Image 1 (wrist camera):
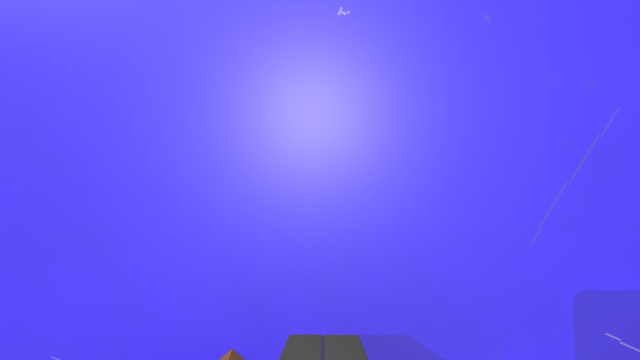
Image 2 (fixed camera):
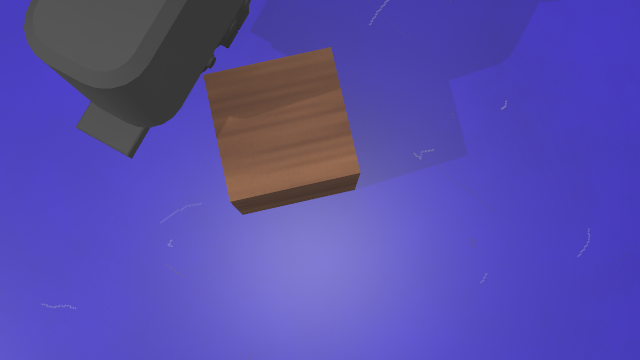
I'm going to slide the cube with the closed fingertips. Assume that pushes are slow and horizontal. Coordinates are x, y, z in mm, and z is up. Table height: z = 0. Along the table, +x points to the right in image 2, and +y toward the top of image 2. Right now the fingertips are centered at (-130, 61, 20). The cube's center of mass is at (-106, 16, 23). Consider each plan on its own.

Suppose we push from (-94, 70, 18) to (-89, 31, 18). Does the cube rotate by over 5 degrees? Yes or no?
Yes

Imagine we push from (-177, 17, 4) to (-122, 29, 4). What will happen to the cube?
It slides, and turns clockwise by about 35° (seen from above).

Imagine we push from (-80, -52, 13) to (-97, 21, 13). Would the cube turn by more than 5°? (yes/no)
yes

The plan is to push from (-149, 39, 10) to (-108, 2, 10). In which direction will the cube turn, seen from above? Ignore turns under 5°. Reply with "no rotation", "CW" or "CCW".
CCW
